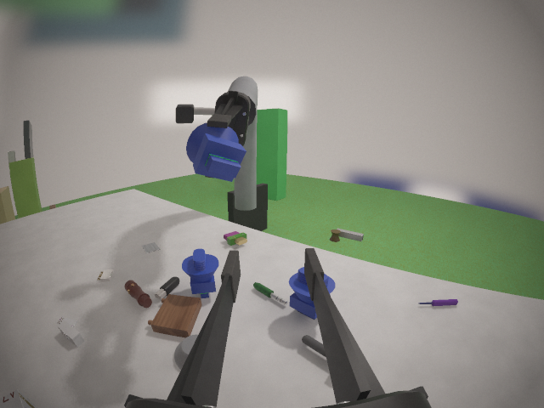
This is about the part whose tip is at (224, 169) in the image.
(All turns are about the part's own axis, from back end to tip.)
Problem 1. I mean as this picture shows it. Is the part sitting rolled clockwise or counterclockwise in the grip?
clockwise
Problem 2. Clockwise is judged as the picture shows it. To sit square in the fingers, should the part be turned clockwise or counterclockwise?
counterclockwise
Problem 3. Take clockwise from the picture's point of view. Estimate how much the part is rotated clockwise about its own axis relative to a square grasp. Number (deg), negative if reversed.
19
